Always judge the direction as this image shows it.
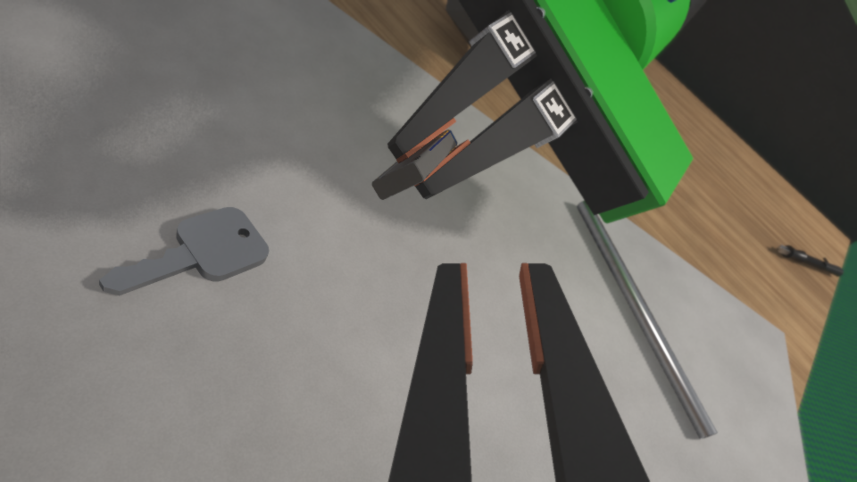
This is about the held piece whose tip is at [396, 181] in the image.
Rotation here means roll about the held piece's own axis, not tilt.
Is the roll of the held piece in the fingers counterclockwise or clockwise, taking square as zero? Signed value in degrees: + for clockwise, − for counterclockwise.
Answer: 7
